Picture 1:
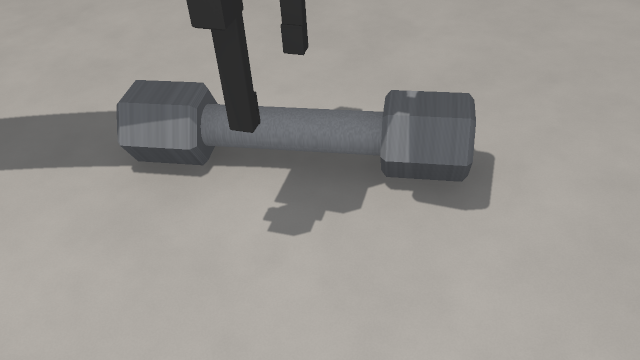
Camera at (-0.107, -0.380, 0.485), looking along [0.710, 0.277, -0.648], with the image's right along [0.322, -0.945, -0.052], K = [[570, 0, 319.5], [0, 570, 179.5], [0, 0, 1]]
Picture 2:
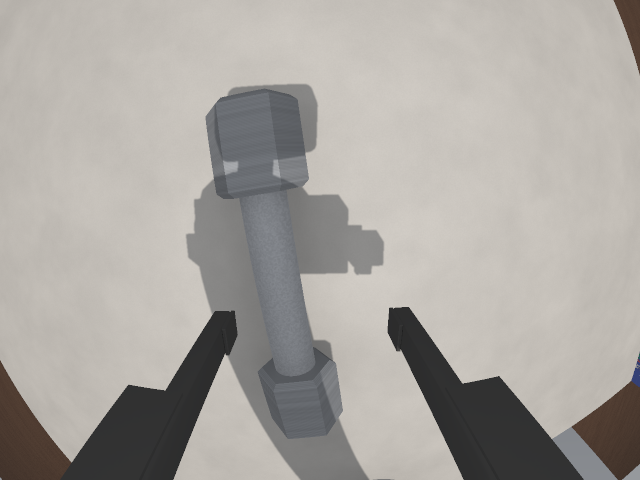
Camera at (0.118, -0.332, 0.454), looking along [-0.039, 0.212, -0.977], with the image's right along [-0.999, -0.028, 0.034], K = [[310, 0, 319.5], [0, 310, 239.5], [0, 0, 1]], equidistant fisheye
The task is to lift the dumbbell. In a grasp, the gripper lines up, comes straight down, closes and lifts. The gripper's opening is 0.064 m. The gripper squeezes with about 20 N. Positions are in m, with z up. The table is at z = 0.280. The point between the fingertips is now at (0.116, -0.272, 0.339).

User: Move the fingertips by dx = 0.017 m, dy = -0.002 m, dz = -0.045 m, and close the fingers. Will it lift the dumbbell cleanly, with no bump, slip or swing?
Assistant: Yes

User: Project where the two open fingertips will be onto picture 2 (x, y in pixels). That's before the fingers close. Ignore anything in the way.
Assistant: (225, 281) and (339, 280)
